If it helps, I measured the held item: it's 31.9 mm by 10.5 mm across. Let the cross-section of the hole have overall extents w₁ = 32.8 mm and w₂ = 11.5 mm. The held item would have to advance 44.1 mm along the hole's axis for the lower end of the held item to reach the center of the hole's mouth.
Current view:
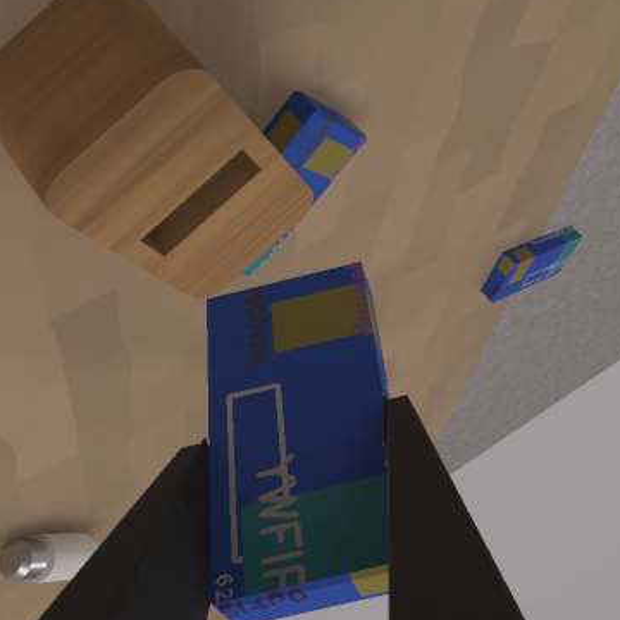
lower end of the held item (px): (290, 293)
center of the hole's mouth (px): (202, 204)
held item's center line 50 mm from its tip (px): (312, 515)
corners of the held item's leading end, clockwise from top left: (212, 297), (356, 262), (365, 289), (227, 322)
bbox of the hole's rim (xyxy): [139, 148, 262, 256]
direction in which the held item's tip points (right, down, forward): [-0.16, -0.78, 0.61]

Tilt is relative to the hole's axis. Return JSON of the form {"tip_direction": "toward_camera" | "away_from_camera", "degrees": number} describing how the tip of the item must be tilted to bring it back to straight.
{"tip_direction": "toward_camera", "degrees": 18}

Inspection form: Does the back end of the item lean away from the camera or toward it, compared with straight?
The back end leans 18° toward the camera.

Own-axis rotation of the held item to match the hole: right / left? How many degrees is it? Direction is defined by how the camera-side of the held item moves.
left, 13 degrees

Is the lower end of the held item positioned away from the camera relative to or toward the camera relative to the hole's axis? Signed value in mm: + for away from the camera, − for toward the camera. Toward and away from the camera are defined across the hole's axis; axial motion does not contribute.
-19

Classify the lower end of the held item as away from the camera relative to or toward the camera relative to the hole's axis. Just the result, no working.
toward

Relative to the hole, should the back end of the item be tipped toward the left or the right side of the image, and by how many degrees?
Toward the right side, 25 degrees

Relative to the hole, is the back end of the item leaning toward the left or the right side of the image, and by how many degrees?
Toward the left side, 25 degrees
